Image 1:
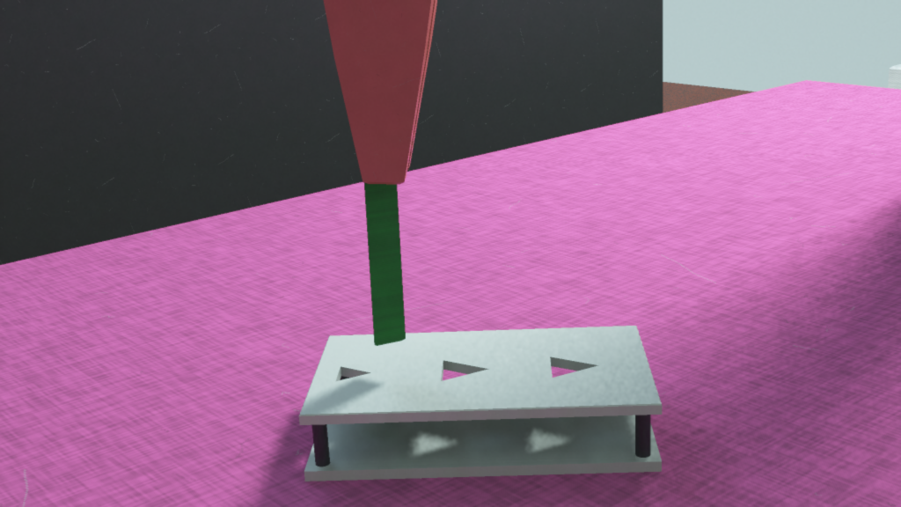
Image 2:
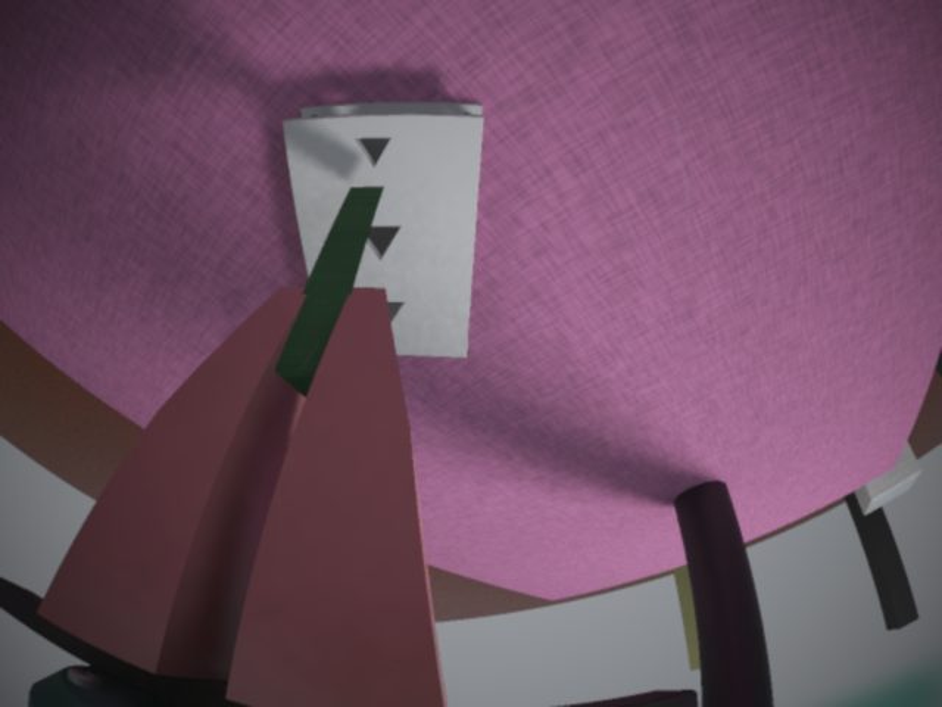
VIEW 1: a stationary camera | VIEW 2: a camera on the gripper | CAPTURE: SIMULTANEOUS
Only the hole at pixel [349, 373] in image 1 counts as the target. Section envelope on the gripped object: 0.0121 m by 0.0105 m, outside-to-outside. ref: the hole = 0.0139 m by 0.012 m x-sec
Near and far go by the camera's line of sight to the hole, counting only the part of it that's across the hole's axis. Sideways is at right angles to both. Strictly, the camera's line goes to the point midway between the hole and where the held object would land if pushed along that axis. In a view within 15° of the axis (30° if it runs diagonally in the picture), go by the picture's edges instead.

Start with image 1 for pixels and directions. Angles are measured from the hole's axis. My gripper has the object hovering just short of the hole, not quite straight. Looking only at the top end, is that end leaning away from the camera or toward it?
Away from the camera.
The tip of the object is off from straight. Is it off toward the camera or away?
toward
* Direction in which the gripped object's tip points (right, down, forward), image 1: [0.04, 0.97, 0.25]
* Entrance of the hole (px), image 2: [373, 147]
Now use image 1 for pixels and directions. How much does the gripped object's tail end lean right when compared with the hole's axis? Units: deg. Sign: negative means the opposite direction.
1
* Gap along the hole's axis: 11.8 mm
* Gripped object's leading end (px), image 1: [386, 341]
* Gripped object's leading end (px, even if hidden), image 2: [368, 194]
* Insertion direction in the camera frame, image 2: [-0.01, -0.72, 0.70]
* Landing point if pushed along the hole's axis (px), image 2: [374, 182]
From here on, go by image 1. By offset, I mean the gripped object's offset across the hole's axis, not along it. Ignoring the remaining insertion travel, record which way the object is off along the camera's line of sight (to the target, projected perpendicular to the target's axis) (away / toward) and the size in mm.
Toward, 1.9 mm
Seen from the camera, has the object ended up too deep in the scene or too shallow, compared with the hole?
Too shallow
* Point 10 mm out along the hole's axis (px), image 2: [367, 156]
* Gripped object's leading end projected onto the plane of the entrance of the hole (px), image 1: [388, 372]
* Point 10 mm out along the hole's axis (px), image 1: [347, 347]
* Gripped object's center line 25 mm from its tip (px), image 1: [381, 272]
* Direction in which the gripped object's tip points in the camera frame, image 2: [-0.05, -0.72, 0.69]
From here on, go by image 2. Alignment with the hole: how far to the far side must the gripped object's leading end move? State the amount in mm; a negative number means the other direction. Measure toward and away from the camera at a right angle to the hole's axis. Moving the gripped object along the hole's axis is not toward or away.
-11.9
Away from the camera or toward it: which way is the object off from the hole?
away
